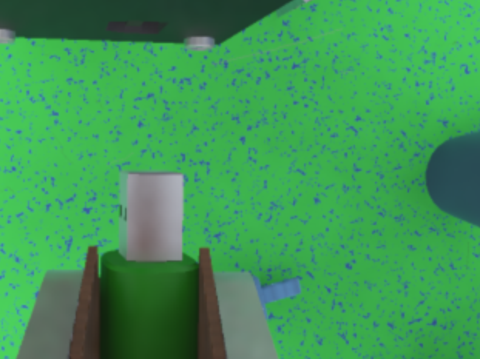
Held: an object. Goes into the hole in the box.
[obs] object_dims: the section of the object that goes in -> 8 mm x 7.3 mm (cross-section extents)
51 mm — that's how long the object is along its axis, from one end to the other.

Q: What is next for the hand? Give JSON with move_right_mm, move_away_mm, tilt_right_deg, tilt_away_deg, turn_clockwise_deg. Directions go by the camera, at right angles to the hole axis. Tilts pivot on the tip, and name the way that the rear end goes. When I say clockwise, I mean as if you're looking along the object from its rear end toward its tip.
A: {"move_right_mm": -2.1, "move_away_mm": -0.6, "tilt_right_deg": 0, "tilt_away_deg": 0, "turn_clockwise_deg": -5}
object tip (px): (149, 171)
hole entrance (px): (135, 27)
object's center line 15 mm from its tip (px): (148, 278)
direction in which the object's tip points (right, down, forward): [0.01, -1.00, -0.02]
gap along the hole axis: 19.8 mm
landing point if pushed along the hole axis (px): (150, 28)
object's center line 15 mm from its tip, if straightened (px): (148, 278)
